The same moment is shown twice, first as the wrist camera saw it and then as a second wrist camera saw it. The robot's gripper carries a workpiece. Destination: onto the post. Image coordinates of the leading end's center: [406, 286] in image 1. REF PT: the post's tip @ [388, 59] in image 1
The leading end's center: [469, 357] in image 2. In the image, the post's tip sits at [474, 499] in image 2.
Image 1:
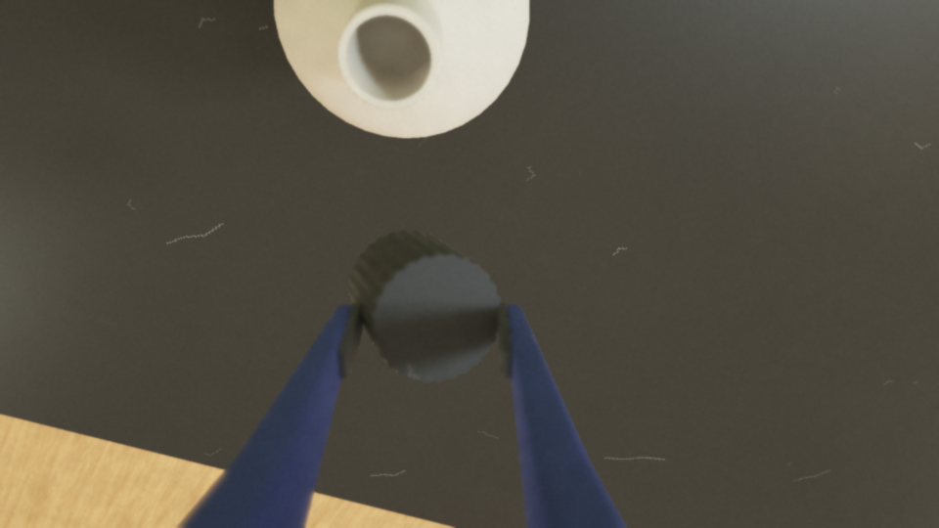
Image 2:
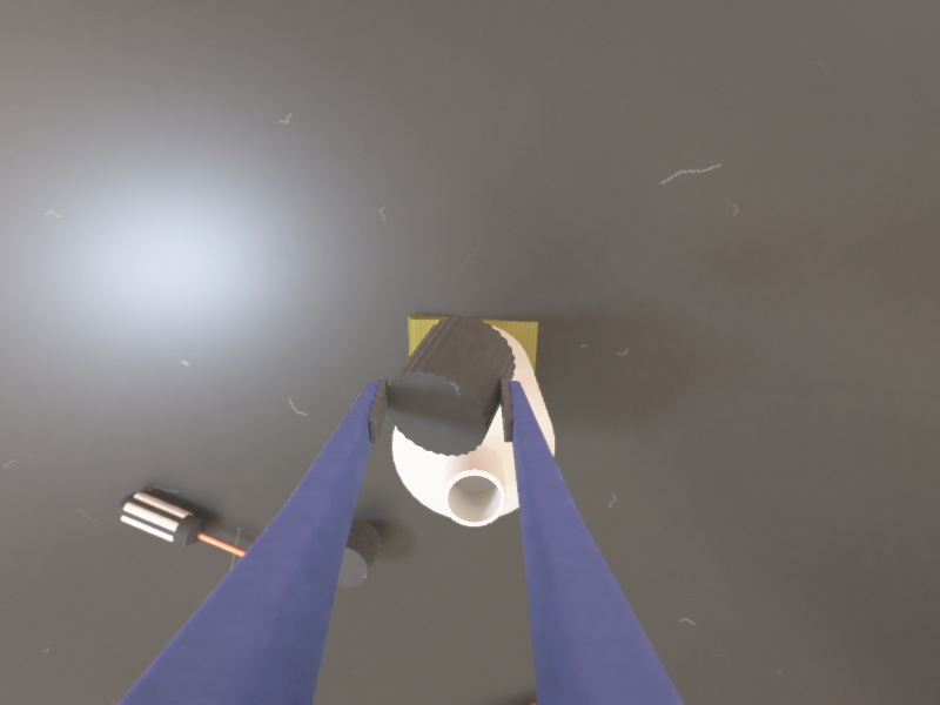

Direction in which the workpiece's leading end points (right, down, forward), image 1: [-0.34, -0.24, 0.91]
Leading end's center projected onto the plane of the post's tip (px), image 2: [469, 349]

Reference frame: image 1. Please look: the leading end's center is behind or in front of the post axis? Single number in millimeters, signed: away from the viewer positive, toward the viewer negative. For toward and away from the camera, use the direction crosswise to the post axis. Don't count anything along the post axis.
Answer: 41.8

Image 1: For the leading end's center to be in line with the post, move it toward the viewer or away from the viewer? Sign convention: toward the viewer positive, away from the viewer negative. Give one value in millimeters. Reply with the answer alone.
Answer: 41.8
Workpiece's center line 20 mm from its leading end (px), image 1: [436, 316]

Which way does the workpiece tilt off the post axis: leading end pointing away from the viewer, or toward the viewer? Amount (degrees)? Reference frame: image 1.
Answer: Away, 23°
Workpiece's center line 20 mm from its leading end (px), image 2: [437, 410]
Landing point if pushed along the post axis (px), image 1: [408, 267]

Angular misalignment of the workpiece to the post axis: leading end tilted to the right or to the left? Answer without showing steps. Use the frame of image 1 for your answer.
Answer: Left

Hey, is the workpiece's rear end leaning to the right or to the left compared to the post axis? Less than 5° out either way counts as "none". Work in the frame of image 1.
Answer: Right
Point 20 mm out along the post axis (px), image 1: [376, 99]
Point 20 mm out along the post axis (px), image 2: [474, 545]
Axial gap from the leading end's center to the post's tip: 6.5 mm

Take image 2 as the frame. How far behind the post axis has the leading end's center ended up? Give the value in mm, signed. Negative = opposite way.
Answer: -43.1

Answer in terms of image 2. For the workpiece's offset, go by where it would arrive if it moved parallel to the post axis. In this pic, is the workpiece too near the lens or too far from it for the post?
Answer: Too near
